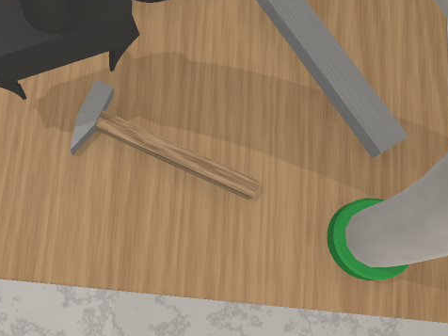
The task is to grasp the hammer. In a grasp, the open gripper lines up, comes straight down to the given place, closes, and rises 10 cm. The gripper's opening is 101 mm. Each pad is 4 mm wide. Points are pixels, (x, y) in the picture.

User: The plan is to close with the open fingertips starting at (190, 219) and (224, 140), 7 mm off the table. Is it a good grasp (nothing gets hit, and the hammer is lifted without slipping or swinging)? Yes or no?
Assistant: No
